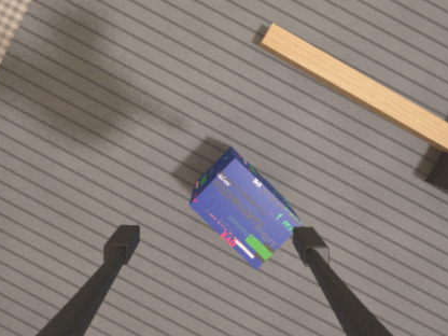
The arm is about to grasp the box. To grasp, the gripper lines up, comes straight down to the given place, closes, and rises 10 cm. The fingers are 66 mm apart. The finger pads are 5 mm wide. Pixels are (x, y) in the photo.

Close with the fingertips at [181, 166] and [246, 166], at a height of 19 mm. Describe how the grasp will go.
A finger hits the box on the way in.
